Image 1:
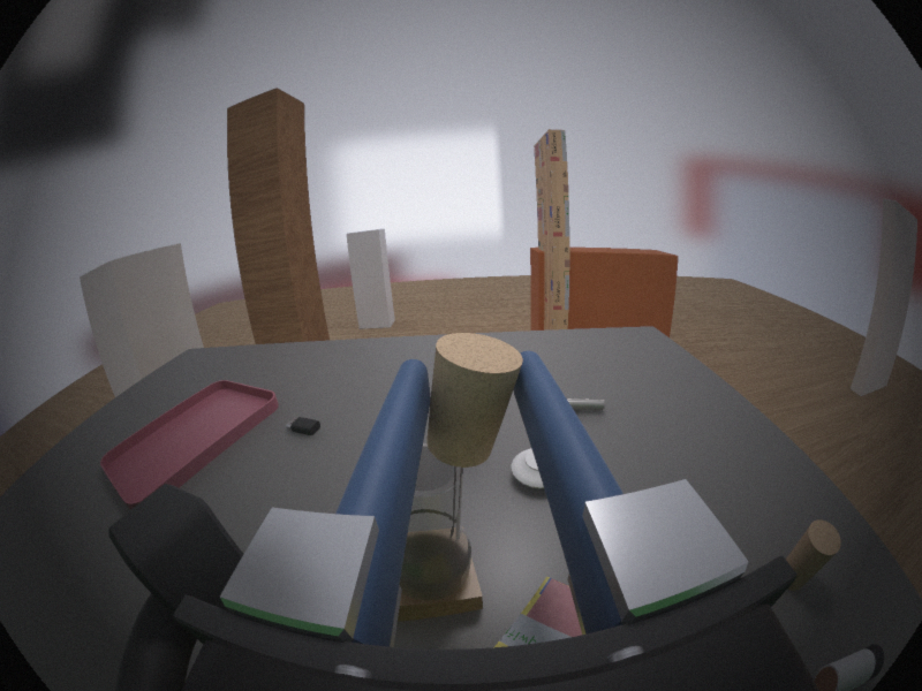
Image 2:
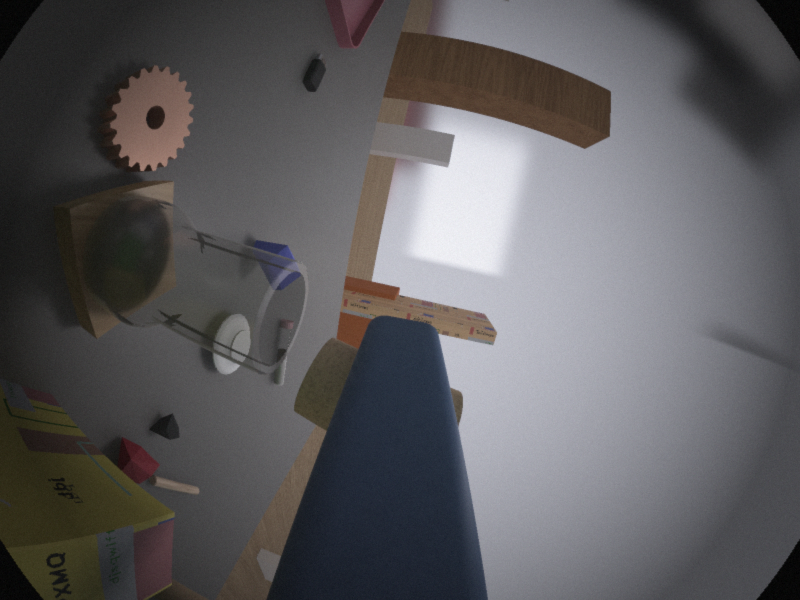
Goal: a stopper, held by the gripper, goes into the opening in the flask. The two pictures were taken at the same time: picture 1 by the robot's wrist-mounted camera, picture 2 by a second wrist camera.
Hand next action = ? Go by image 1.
Swing the stopper's back end 7.4 deg left and 4.0 deg away from the camera, pivoting on its leading end. Move the stopper 16.4 mm left. Then guide it straight in.
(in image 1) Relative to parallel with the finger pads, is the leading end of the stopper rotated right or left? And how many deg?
left, 14.0 deg
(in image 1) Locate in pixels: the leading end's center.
x=459, y=444
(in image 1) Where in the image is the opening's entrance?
x=422, y=466
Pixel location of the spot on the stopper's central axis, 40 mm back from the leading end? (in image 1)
x=477, y=364
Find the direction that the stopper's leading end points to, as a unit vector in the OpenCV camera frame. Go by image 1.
[-0.17, 0.90, 0.41]
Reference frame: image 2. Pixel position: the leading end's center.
x=315, y=375
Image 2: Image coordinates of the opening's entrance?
x=284, y=319
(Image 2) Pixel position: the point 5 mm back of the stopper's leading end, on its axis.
x=328, y=382
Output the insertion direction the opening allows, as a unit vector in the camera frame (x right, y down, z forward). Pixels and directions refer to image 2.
[-0.95, -0.30, 0.01]
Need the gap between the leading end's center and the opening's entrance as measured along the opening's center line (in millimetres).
13.3 mm
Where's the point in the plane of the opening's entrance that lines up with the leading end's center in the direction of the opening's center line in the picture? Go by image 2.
x=279, y=361
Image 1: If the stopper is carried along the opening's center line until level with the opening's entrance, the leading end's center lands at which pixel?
x=458, y=466
